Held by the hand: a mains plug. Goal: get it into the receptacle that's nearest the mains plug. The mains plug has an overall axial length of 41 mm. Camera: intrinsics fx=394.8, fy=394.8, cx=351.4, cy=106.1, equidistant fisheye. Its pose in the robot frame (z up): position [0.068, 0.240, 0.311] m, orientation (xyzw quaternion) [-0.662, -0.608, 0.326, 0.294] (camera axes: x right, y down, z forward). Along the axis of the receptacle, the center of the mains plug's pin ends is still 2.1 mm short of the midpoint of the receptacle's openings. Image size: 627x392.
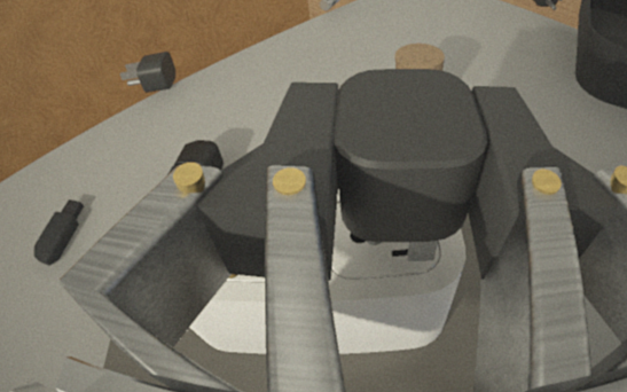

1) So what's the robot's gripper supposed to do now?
Tilt the mains plug's top 2° left, pivoting on its tip. Turn it 4° counterclockwise, as seen from its top. Move the mains plug 3.9 mm left and 2.9 mm away from the camera. Then push it straight in.
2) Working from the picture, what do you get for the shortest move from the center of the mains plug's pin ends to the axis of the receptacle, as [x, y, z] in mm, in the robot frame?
[-3.3, -3.6, 0.0]
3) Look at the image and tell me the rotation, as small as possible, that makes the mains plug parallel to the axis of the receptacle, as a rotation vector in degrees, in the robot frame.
[2, 0, 0]
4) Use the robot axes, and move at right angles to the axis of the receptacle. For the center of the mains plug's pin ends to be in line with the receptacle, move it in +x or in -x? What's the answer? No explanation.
-x
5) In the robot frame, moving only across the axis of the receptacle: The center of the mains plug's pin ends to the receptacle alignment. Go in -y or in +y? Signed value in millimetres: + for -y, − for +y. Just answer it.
3.6
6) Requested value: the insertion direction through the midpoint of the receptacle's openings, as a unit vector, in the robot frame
[0.00, 0.00, -1.00]
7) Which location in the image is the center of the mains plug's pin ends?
(398, 238)
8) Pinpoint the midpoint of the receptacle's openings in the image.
(382, 233)
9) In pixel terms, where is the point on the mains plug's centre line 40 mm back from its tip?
(408, 113)
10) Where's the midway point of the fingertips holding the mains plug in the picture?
(402, 124)
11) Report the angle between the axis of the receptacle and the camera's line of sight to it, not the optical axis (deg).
33°
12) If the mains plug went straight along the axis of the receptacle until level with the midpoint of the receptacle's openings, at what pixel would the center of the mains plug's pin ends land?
(397, 242)
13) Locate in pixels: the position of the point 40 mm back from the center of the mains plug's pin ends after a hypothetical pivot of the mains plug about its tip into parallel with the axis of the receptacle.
(400, 114)
